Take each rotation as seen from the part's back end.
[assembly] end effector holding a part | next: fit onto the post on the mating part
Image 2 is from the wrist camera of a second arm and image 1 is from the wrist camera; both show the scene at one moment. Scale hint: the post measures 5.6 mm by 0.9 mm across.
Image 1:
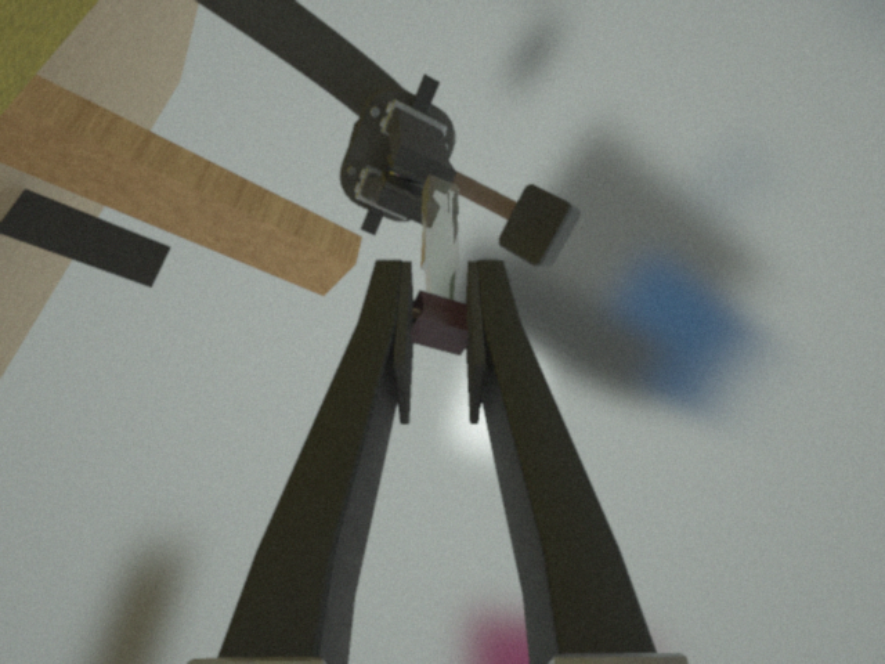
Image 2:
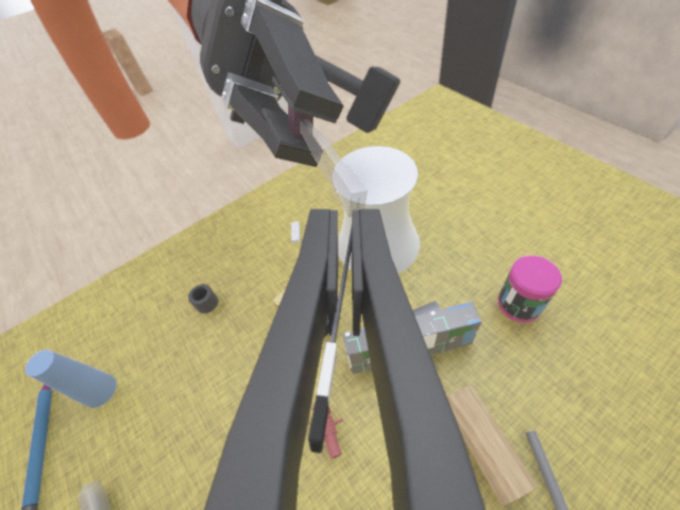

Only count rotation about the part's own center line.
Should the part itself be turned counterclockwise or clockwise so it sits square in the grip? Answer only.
counterclockwise

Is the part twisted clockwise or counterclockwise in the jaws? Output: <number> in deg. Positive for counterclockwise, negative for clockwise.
-22
